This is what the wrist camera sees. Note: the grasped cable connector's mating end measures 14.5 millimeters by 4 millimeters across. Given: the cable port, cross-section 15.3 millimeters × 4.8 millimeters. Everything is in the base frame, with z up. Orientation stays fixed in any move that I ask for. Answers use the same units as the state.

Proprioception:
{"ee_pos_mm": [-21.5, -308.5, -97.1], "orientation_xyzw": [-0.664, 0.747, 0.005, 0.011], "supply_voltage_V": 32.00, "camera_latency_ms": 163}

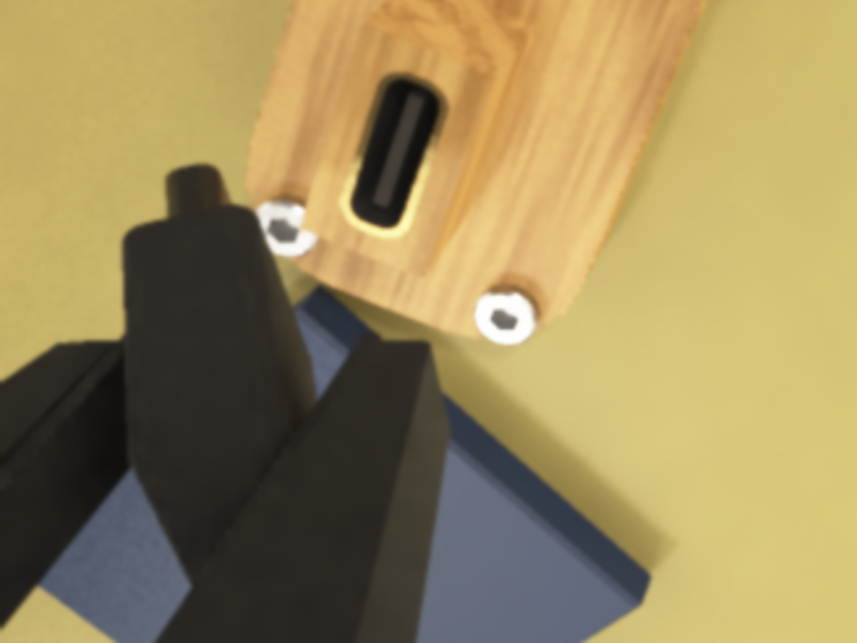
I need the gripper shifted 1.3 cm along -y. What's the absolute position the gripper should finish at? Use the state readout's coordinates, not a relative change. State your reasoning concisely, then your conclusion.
Now at [-21.5, -308.5, -97.1]
Move by [0.0, -13.0, 0.0]
x: -21.5 + 0.0 = -21.5
y: -308.5 - 13.0 = -321.5
z: -97.1 + 0.0 = -97.1
So: [-21.5, -321.5, -97.1]
